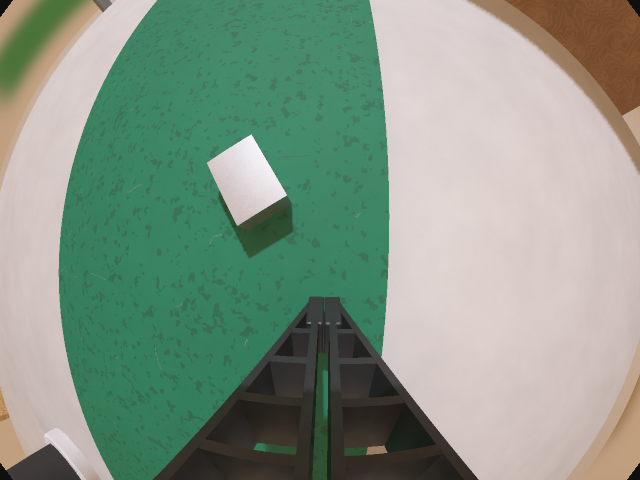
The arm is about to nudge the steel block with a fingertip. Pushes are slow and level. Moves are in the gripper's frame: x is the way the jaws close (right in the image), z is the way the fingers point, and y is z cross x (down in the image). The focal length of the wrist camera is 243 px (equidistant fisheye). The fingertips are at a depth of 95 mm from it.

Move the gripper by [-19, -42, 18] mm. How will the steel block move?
It slides, and turns counterclockwise by about 15° (seen from above).
